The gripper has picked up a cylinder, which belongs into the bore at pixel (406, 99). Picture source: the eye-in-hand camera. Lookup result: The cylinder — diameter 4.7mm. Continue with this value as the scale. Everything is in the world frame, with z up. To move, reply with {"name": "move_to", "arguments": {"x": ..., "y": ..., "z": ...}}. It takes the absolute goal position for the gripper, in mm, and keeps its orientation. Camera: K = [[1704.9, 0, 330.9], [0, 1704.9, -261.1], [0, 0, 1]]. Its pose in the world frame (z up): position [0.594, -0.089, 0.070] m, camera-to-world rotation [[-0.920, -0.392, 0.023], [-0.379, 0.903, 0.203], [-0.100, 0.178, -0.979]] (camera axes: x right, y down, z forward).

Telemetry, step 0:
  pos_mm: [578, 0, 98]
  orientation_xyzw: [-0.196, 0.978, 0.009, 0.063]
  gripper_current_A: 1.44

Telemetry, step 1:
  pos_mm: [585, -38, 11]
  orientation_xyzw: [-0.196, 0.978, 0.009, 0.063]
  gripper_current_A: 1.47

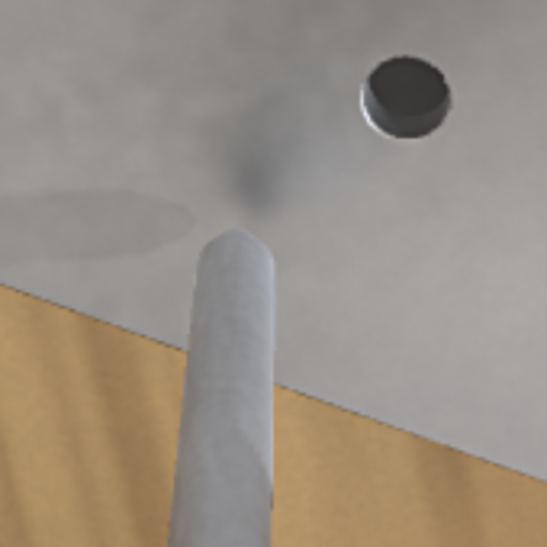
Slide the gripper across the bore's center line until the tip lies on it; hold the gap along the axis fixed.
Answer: {"name": "move_to", "arguments": {"x": 579, "y": -50, "z": 11}}

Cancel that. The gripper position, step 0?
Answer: [578, 0, 98]

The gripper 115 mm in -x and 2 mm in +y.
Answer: {"name": "move_to", "arguments": {"x": 470, "y": -36, "z": 11}}
